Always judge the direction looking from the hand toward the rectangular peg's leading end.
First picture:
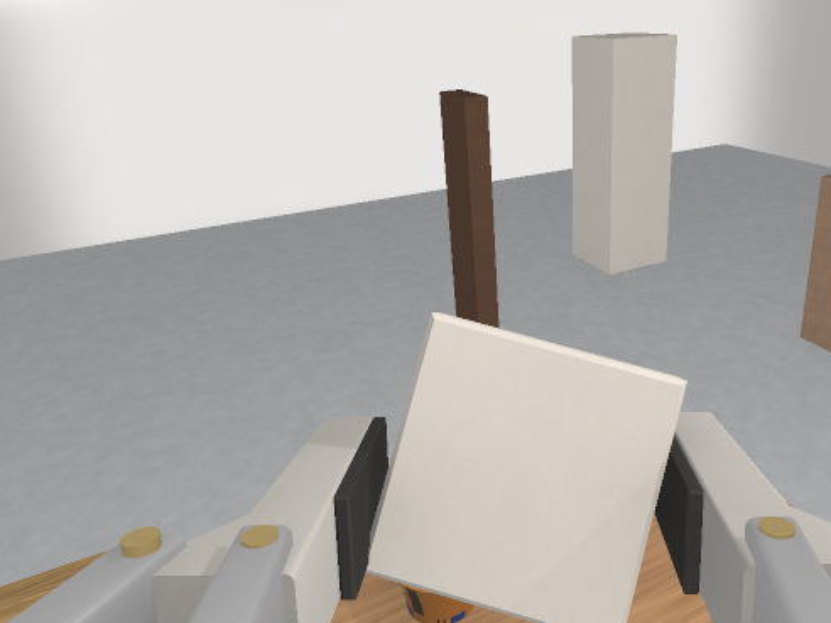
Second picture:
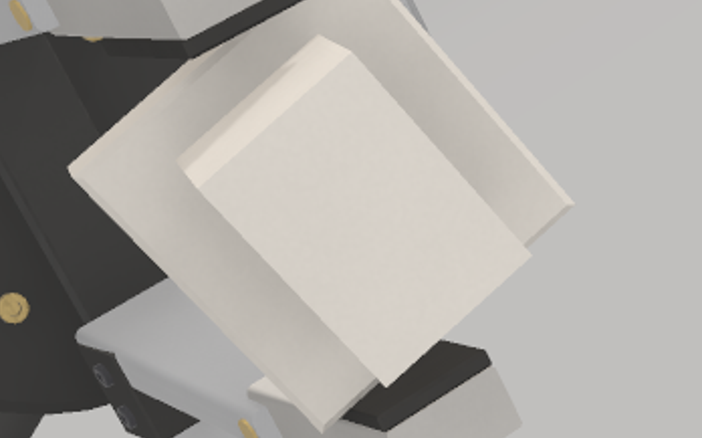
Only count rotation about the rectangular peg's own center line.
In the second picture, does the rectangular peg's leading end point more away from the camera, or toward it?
Toward

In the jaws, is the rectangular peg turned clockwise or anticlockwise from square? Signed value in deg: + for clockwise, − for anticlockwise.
16
